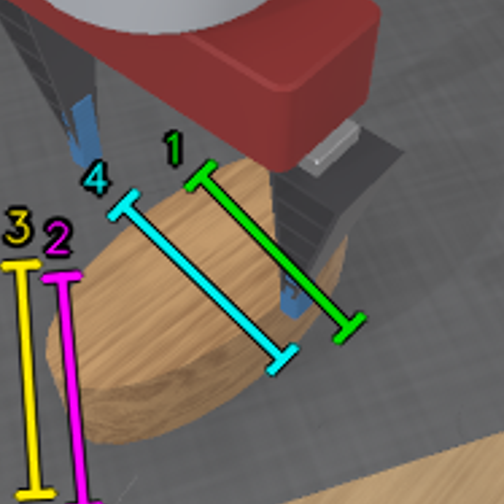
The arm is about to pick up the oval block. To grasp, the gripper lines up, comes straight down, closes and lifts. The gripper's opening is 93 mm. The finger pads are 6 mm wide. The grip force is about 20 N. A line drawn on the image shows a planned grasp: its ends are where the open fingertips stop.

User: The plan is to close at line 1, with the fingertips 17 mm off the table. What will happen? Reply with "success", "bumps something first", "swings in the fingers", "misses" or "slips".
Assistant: success
